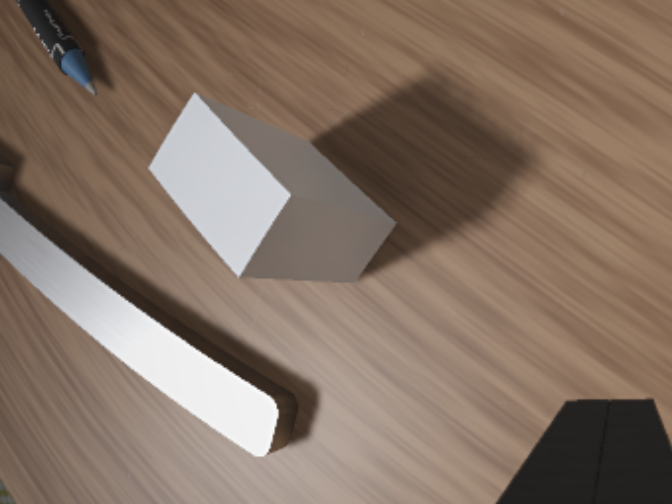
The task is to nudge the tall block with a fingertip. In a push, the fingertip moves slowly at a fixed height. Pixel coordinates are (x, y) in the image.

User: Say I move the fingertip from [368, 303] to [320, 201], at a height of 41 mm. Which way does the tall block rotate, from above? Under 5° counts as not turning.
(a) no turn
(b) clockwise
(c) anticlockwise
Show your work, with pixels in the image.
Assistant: In the image, it goes mostly up.
The center of mass is at [278, 196]. Projected to the push's height, it's at [258, 191].
The push's line passes right of the center of mass.
Pushing up, right of the center of mass, turns it counterclockwise.
Answer: c
